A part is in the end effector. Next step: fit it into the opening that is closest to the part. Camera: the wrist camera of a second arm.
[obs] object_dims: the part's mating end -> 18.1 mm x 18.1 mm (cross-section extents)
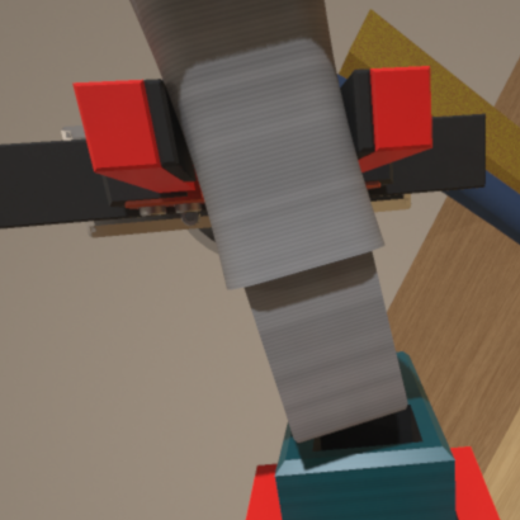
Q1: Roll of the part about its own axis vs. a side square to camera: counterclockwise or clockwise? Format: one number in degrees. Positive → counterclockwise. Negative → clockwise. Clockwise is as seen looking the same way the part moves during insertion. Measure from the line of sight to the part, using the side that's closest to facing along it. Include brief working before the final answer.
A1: Across its tip, its midline runs from (293, 425) to (391, 394)
Square to the camera, that would run from (293, 423) to (392, 395)
So it's rolled about 5° counterclockwise
Answer: 5
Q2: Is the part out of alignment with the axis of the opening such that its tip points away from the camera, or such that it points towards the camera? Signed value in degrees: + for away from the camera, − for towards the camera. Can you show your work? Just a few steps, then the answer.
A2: If it were straight, the part would be seen about 70° from end-on
It's seen about 71° from end-on
Its tail end leans 71 - 70 = 1° away from the camera, so its tip points towards the camera
Answer: -1
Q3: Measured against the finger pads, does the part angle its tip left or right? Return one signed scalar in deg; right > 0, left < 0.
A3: 9
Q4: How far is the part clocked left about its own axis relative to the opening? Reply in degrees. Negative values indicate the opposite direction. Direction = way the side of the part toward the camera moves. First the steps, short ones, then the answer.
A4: Across its tip, its midline runs from (293, 425) to (391, 394)
Matched to the opening, that would run from (293, 422) to (393, 397)
So it's rolled about 10° right
Answer: -10
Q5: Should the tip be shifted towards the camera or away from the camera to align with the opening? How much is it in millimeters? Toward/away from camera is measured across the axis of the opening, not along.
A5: away, 7.2 mm
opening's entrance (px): (365, 425)
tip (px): (343, 409)
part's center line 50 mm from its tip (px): (244, 62)
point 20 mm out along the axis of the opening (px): (356, 316)
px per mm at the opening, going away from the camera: 2.1
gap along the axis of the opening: 6.3 mm
